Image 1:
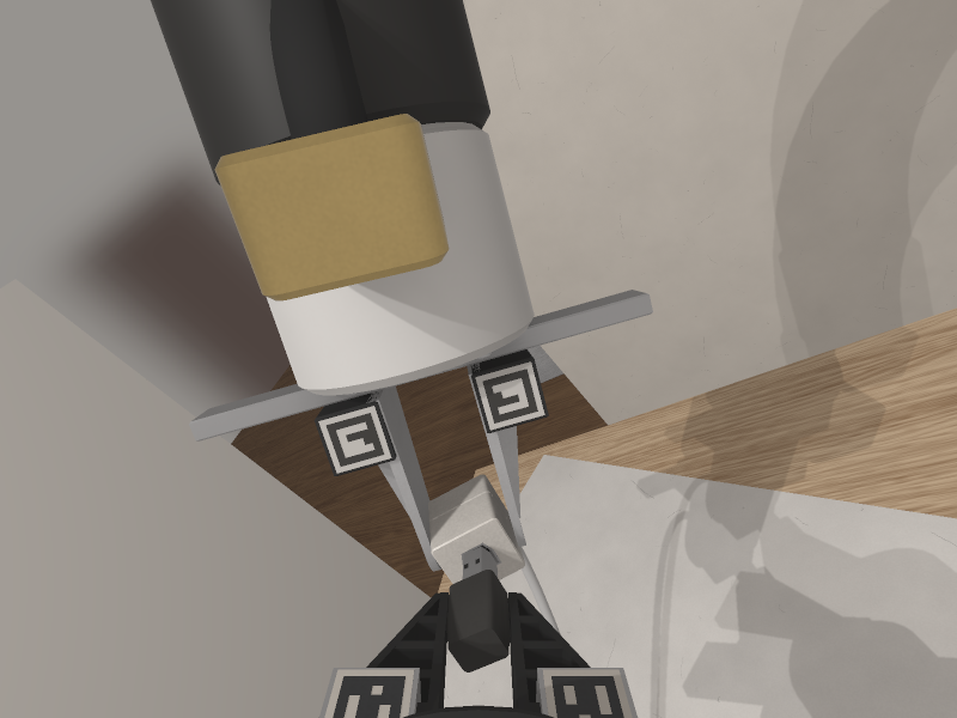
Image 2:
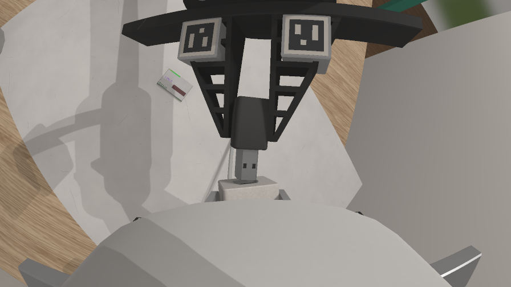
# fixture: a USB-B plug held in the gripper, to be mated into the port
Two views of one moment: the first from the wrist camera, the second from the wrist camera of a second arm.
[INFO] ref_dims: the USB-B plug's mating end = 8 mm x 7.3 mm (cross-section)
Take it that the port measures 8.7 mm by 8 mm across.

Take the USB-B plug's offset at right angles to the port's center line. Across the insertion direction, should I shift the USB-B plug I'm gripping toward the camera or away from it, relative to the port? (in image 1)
I should shift it away from the camera.

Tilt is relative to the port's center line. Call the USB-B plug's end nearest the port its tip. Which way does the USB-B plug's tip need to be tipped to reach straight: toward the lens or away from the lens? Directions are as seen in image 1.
Toward the lens, by 2°.

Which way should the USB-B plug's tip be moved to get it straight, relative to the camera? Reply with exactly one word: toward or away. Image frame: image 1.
toward

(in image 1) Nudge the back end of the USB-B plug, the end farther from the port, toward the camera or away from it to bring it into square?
Away from it

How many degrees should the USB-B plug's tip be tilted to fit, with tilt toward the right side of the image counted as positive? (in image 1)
-7°

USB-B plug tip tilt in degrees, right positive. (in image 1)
7

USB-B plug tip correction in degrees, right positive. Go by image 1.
-7
